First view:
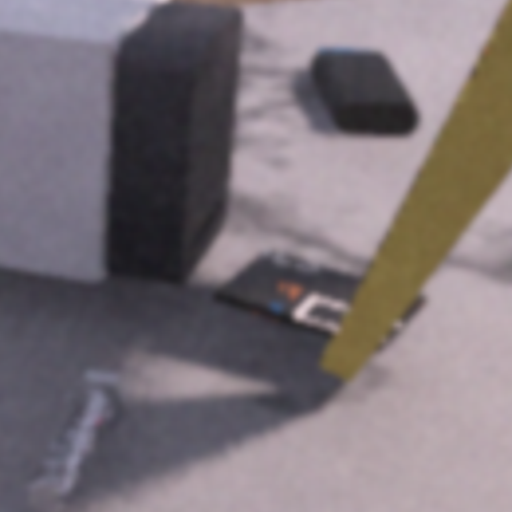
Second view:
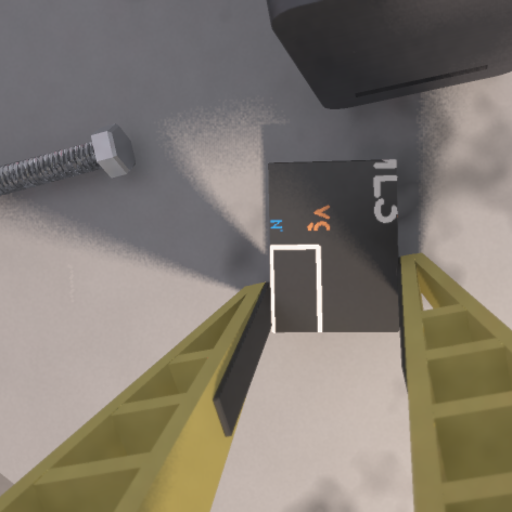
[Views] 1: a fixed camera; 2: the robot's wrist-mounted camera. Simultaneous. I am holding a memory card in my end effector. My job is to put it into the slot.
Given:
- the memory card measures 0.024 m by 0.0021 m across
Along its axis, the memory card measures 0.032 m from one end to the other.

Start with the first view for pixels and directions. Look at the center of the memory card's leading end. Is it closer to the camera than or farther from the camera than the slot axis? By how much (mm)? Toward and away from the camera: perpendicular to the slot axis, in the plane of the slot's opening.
Closer, 17 mm

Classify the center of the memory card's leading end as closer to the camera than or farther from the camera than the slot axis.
Closer

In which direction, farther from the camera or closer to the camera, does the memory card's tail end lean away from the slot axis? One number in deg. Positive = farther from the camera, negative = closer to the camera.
-7.9

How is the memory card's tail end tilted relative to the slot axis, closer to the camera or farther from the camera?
Closer

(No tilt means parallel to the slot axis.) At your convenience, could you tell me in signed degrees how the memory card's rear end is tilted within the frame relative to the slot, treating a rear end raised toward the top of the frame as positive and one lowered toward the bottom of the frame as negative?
-6.9°

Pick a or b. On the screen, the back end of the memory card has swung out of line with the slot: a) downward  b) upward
a

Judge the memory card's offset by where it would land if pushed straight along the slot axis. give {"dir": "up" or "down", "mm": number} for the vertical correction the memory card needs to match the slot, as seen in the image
{"dir": "up", "mm": 8}

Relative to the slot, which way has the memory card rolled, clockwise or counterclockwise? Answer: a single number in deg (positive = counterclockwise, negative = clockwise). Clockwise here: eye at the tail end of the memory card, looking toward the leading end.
0.0

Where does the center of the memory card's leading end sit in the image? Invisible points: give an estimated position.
[239, 273]

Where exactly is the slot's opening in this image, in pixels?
[207, 224]

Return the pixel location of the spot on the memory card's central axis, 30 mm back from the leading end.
[394, 320]

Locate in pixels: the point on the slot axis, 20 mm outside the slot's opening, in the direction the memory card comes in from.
[308, 240]

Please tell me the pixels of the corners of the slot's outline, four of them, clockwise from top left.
[222, 197], [221, 209], [190, 253], [191, 240]

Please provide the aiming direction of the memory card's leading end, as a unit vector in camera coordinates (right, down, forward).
[-0.81, -0.26, 0.52]

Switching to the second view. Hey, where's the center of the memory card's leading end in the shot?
[332, 161]

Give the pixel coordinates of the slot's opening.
[420, 81]

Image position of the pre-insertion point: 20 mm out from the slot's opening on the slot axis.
[441, 188]

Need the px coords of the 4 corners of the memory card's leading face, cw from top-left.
[268, 162], [396, 159], [397, 160], [270, 163]

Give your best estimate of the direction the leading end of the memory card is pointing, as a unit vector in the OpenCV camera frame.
[-0.02, -1.00, -0.04]

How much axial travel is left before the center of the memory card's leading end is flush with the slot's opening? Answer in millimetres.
11 mm

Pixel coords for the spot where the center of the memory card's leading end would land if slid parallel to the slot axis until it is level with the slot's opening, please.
[321, 104]

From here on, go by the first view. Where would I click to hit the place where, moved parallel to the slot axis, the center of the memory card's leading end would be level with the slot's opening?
[182, 264]
